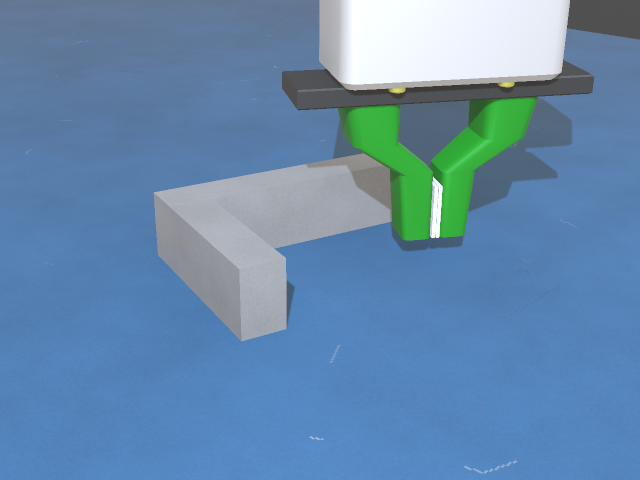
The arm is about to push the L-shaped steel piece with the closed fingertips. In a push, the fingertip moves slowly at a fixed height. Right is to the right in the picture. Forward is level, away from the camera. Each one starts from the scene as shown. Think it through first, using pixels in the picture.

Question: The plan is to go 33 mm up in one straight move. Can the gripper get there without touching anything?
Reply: Path of the gripper's tip: (428, 229) to (434, 134)
Height above the table: 9 mm to 41 mm
Nothing is in the way.
Answer: Yes

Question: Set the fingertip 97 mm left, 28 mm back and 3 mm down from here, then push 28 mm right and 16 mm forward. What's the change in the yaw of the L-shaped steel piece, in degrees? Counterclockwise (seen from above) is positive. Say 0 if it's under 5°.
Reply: Center of mass: (271, 224)
Path: (117, 273) to (215, 252)
The line of the push goes through the center of mass.
That leaves almost no lever to turn it.
Answer: 0
